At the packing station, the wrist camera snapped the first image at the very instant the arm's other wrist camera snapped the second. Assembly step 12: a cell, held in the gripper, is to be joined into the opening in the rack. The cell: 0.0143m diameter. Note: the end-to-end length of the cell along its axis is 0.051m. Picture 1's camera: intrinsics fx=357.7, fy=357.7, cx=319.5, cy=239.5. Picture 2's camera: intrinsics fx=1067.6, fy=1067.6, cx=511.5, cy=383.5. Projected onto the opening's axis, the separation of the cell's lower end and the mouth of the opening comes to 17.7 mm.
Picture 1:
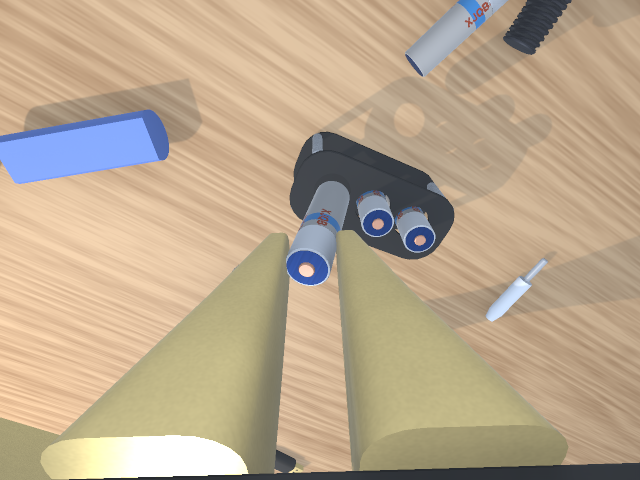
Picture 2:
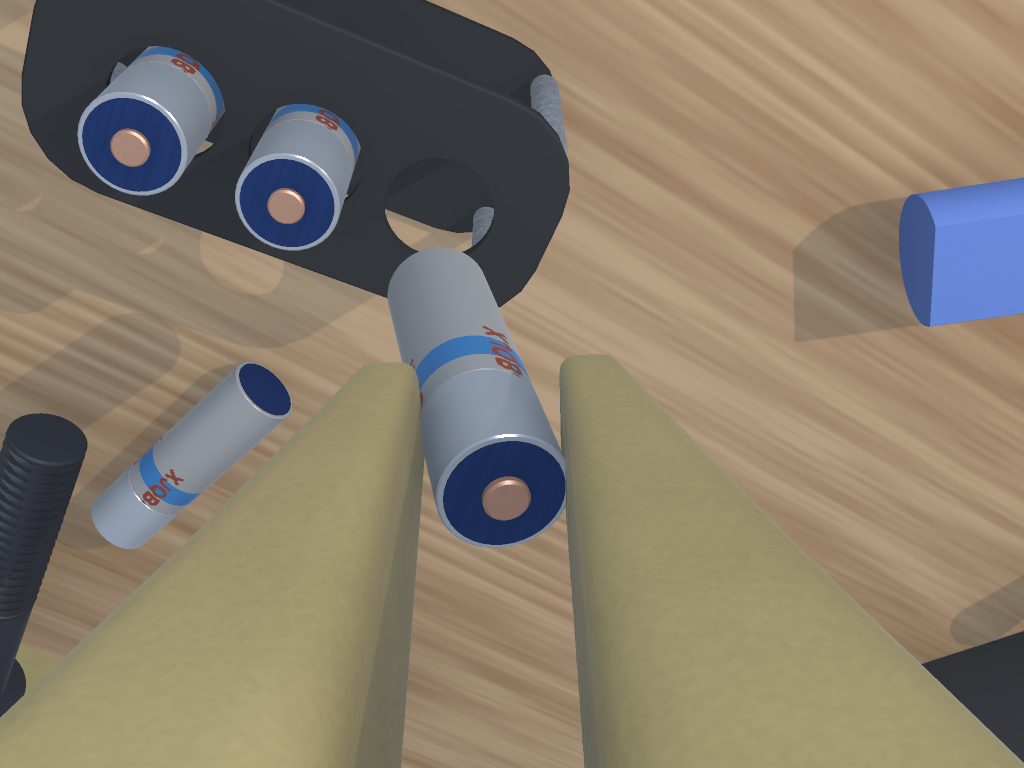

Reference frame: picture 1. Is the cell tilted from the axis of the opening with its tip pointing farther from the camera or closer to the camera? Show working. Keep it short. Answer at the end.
Tip at x=332, y=196
50 mm back along its center line: x=307, y=268
If it were straight, that would be at x=339, y=263
The difference has a component of 3.6 px farther from the camera
At about 2.76 px/mm, that's 3.6 / 2.76 = 1.3 mm
Its rear end leans asin(1.3 / 50) = 1° that way, so its tip points closer to the camera
Final answer: closer
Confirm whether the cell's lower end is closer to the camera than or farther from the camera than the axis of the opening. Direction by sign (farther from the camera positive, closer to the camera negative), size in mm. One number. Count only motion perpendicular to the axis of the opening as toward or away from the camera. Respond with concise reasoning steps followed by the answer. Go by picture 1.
Picture 1: tip at x=332, y=196, opening at x=332, y=191
Picture 2: tip at x=437, y=292, opening at x=438, y=211
Let g be the gap along the axis, d the offset away from picture 1's camera, and s the offset to the right in picture 1
s ≈ 0.0 mm
In picture 1 it looks 2.2 mm out along the axis: 0.38 g + 0.92 d = 2.2
In picture 2 it looks 11.5 mm out along the axis: 0.4 g - 0.89 d + 0.23 s = 11.5
Solving: g = 17.8 mm, d = -4.9 mm
Final answer: -4.9
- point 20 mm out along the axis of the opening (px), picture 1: x=333, y=209
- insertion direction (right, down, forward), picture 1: [-0.01, -0.50, 0.86]
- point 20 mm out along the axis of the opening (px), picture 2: x=431, y=269
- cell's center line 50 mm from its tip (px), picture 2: x=505, y=494
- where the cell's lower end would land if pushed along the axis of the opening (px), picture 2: x=443, y=240
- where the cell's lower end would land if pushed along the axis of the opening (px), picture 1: x=331, y=181
